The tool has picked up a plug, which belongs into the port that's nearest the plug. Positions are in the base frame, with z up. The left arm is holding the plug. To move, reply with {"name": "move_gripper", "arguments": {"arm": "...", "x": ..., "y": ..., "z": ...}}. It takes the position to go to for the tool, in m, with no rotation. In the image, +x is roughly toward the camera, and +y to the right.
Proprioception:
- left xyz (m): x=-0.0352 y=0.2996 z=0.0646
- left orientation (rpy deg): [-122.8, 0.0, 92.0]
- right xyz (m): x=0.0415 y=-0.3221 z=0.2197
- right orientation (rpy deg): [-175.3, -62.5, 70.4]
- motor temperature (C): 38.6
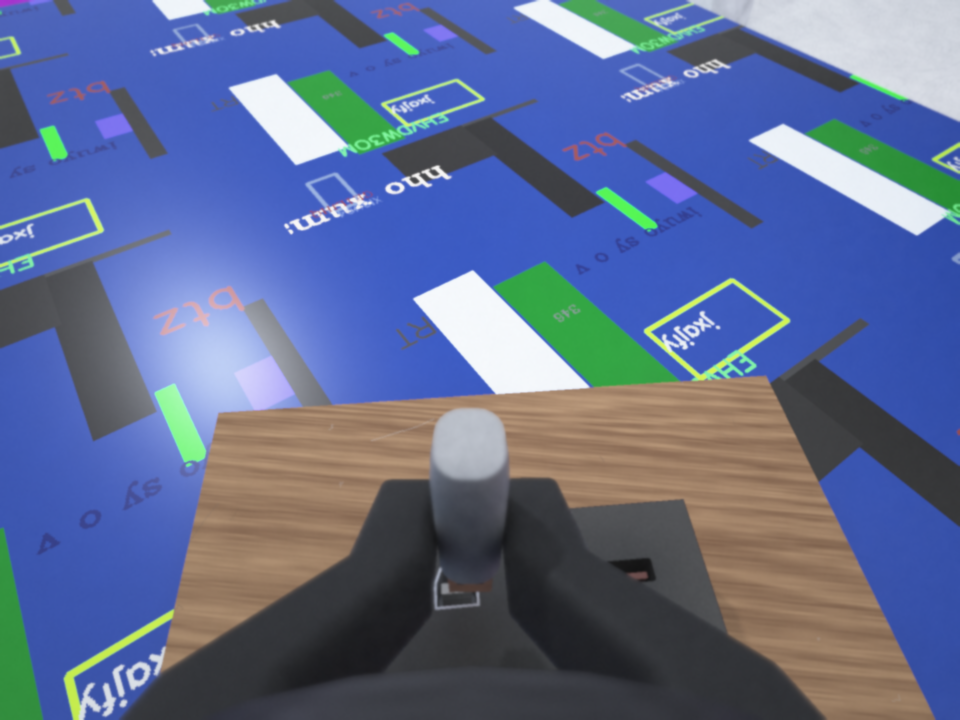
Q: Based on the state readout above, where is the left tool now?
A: x=-0.0352 y=0.2996 z=0.0646

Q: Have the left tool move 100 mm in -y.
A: {"name": "move_gripper", "arguments": {"arm": "left", "x": -0.0352, "y": 0.1996, "z": 0.0646}}

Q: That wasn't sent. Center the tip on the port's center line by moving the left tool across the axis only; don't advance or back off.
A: {"name": "move_gripper", "arguments": {"arm": "left", "x": -0.0374, "y": 0.2965, "z": 0.0646}}
